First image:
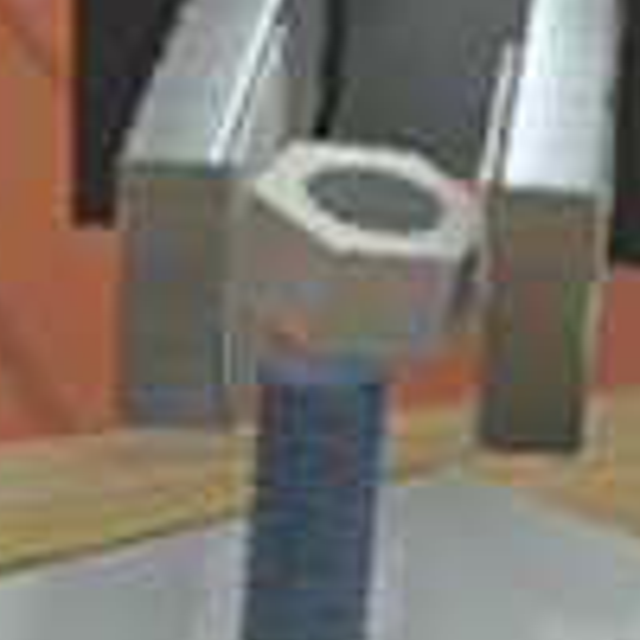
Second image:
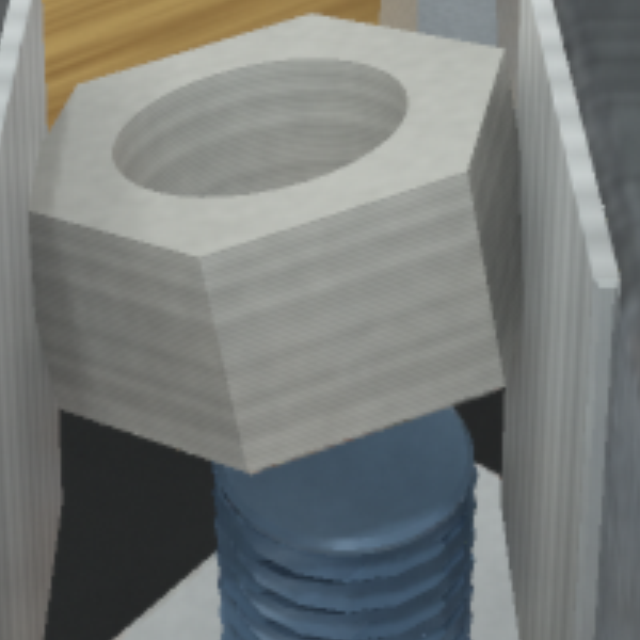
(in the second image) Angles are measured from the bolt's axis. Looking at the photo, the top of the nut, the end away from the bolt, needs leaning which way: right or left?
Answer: right
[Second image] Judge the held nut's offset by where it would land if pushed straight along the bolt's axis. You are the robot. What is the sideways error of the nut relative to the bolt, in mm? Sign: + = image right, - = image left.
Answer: -1.4 mm
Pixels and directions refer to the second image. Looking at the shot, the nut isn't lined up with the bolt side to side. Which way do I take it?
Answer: Right
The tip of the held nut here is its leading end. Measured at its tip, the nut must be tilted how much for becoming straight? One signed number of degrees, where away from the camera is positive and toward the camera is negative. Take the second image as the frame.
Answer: +12.3°
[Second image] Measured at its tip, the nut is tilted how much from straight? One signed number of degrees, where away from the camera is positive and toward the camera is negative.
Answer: -12.3°
